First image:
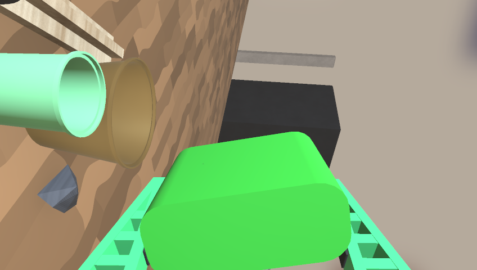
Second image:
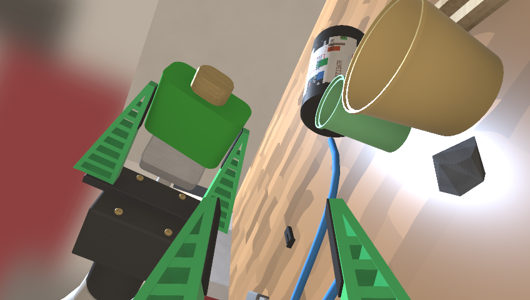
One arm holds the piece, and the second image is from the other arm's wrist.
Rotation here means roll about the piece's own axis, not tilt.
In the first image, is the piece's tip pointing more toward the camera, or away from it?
Away
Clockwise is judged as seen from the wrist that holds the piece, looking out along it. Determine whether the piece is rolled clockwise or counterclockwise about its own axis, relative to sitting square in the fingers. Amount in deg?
Counterclockwise, 10°
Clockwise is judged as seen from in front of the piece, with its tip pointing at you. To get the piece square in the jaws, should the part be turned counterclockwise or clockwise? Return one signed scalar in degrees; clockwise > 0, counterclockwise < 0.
-10
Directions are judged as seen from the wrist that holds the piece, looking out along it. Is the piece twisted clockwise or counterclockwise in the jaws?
Counterclockwise
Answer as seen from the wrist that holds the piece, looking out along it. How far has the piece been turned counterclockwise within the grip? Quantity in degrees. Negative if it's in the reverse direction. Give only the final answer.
10
